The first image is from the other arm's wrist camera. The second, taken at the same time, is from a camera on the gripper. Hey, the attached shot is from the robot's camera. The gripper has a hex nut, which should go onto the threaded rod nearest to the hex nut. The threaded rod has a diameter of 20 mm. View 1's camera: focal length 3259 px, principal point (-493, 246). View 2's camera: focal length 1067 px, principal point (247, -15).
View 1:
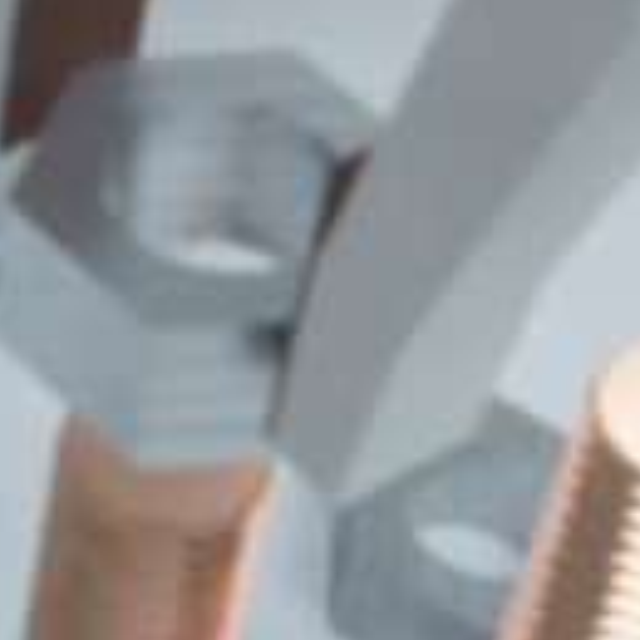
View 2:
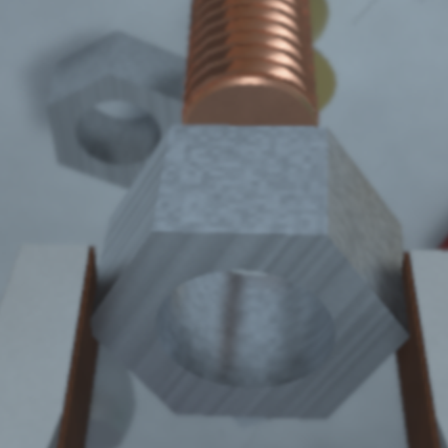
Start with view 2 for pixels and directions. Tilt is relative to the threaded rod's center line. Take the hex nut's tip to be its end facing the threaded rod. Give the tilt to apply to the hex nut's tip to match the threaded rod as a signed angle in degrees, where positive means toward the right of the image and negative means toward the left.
-4°

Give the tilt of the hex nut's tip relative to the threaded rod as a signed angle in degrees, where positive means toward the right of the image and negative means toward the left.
+4°

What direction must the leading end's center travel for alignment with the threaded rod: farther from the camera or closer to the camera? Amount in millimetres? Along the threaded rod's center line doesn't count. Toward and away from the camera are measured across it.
Farther, 1 mm

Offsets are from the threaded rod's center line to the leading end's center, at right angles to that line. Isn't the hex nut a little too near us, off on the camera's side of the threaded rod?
Yes
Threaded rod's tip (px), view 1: (166, 445)
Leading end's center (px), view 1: (204, 323)
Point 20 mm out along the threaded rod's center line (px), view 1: (197, 301)
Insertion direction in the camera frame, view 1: [0.02, 0.67, 0.74]
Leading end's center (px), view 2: (254, 220)
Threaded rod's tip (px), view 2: (250, 133)
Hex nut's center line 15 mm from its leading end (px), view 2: (246, 317)
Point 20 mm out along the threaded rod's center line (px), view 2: (250, 243)
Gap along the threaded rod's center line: 17 mm
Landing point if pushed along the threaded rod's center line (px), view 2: (253, 129)
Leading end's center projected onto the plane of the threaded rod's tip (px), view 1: (177, 445)
